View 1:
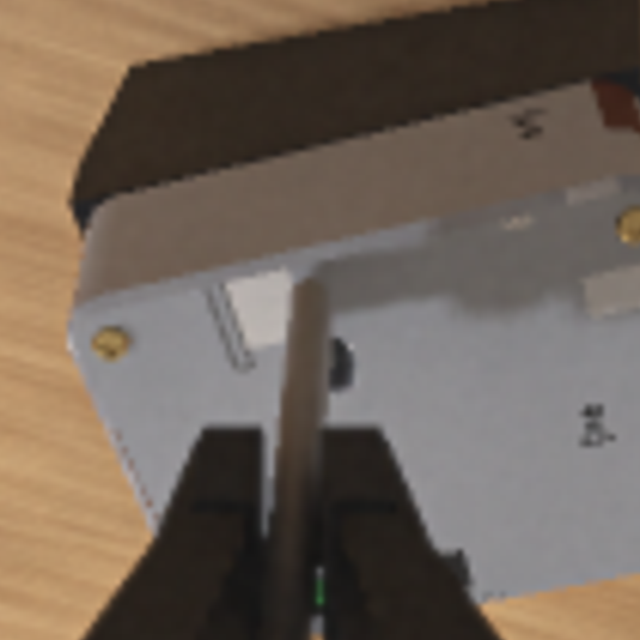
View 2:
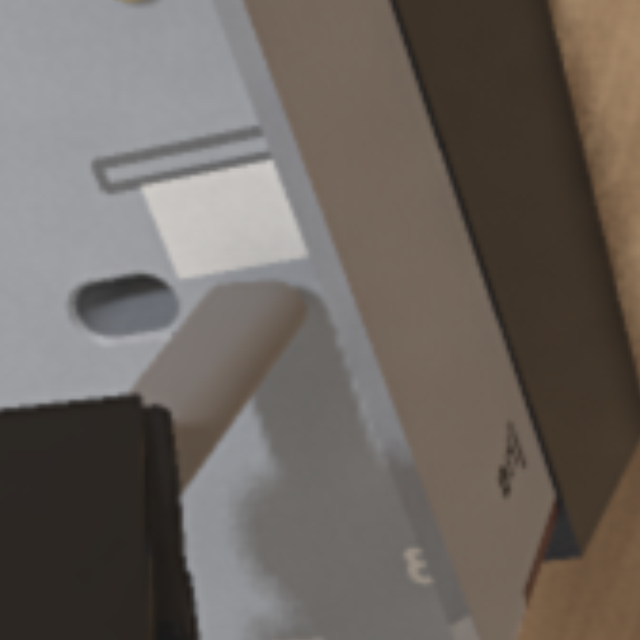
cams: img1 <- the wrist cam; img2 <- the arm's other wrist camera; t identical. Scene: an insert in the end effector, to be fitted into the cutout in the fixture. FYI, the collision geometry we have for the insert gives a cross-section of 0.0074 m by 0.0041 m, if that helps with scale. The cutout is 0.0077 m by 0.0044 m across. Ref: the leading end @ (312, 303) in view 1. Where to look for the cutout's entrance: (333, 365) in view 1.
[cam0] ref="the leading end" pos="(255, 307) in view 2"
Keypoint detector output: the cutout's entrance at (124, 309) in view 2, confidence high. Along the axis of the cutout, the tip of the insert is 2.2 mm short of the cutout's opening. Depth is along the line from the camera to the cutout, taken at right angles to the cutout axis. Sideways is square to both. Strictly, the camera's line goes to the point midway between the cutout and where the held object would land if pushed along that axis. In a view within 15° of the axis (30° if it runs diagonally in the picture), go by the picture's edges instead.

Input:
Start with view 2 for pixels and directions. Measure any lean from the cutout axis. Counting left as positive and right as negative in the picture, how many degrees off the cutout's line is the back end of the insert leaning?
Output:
6°
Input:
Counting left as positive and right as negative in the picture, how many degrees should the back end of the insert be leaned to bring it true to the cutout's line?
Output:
-6°
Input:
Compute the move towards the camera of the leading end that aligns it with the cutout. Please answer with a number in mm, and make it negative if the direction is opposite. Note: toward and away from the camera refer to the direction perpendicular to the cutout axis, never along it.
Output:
-7
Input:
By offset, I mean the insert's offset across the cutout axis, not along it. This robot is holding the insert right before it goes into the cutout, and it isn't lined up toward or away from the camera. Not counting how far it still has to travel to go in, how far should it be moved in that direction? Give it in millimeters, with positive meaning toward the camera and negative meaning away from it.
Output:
-7 mm
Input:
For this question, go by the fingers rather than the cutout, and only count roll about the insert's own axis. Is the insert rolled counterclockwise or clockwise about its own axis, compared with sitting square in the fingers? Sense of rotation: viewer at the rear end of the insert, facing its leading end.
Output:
Counterclockwise
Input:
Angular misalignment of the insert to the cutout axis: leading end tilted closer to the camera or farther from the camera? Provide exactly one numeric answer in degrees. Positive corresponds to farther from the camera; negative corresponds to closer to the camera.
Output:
1
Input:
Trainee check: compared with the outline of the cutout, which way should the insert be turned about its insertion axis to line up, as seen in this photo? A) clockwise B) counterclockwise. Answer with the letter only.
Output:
B
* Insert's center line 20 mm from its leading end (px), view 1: (302, 428)
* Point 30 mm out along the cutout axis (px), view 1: (339, 544)
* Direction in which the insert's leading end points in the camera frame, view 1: [0.06, -0.65, 0.76]
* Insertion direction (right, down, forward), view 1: [0.00, -0.59, 0.81]
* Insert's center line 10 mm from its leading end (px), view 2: (196, 385)
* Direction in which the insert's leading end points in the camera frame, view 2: [0.42, -0.58, 0.70]
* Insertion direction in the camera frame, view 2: [0.35, -0.63, 0.69]
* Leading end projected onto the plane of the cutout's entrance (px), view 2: (264, 289)
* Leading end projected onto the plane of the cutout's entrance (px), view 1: (312, 292)
